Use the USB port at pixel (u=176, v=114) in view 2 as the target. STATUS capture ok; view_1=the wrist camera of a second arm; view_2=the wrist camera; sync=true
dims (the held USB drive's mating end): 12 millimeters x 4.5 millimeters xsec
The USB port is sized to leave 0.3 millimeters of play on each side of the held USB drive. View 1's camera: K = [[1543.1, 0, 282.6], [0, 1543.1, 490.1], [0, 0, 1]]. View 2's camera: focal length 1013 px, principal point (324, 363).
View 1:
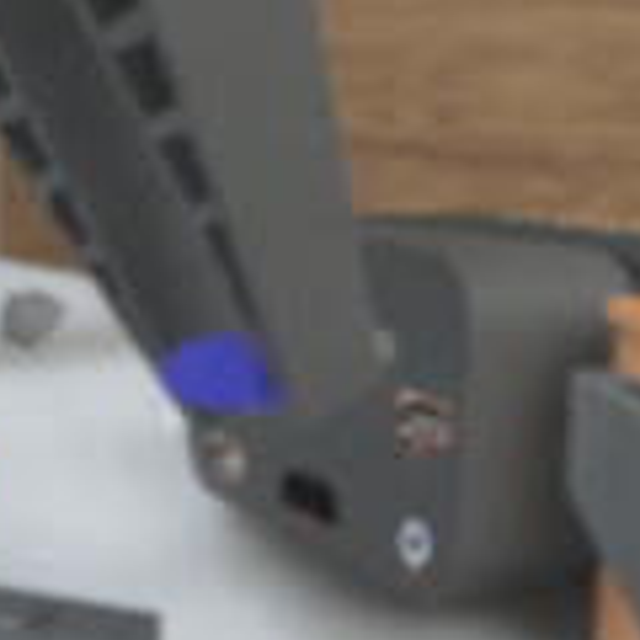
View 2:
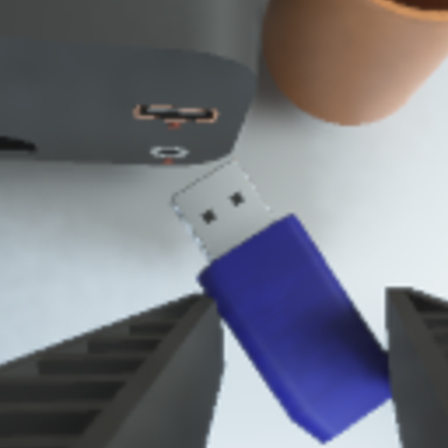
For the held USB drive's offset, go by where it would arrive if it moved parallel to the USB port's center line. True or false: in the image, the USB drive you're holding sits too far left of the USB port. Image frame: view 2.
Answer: False

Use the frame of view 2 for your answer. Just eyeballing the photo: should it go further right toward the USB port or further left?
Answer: It should go further left.

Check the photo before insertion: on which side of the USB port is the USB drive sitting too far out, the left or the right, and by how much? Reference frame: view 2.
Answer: The right, 4 mm

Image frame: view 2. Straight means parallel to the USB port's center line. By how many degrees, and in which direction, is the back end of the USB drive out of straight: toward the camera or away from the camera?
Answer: 4°, away from the camera

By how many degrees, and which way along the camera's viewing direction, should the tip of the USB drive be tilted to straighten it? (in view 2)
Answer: 4° away from the camera

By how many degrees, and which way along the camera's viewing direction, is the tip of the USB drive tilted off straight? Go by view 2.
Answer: 4° toward the camera

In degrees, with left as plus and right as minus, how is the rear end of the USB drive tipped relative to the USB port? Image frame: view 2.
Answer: -34°

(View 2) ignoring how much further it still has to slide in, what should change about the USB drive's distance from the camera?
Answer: make it farther

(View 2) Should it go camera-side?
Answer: No.

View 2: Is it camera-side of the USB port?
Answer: Yes.
